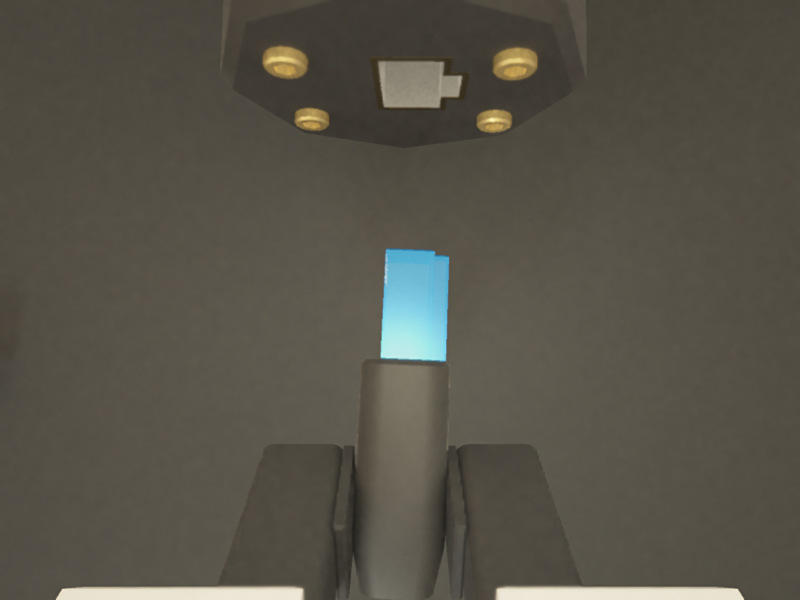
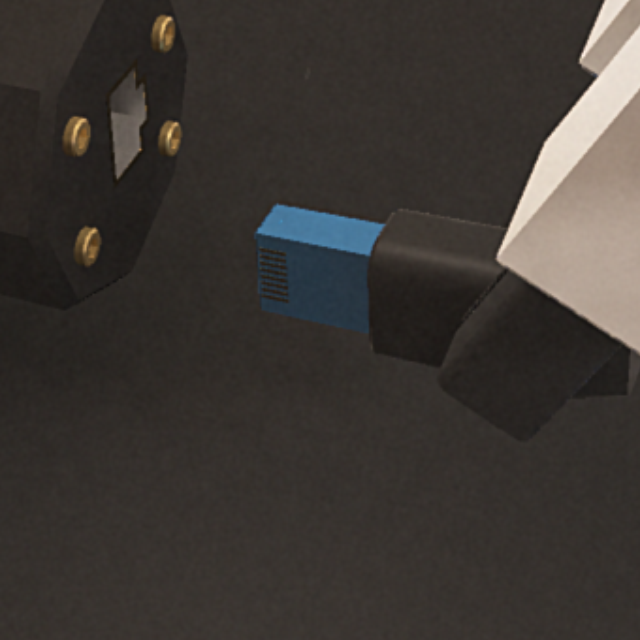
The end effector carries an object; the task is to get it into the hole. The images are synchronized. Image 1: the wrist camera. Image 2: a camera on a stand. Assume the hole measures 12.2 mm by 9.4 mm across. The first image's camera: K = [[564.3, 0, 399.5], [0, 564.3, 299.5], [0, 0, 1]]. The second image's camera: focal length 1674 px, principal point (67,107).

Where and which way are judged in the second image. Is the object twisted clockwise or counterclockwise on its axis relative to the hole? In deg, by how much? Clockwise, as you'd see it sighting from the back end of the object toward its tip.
1° clockwise

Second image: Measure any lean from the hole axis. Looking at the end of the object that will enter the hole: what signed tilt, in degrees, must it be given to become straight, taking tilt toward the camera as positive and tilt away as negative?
3°

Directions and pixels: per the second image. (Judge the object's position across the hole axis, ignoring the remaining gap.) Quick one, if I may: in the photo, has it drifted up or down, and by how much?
Down, 12 mm

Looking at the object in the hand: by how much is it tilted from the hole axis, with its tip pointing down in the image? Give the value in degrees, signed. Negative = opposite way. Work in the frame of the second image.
1

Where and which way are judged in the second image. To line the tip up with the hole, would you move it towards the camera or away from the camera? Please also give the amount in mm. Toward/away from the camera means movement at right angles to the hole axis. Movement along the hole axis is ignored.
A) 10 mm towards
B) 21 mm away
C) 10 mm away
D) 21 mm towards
A

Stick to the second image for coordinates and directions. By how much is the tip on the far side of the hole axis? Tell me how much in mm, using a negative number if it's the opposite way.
10
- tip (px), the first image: (409,256)
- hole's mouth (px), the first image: (411,86)
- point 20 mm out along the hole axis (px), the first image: (408,252)
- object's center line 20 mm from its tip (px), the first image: (403,396)
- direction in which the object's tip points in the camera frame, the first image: [0.04, -0.99, 0.11]
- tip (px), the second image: (267,256)
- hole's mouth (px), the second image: (125,123)
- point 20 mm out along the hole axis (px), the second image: (278,154)
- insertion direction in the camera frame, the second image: [-0.89, -0.18, 0.42]
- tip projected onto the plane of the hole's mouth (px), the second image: (133,226)
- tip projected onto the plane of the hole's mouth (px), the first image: (411,133)

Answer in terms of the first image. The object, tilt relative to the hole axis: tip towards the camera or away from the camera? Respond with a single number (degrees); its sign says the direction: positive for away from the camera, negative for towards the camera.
3

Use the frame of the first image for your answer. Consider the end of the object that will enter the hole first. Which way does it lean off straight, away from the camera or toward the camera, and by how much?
Away from the camera, 3°
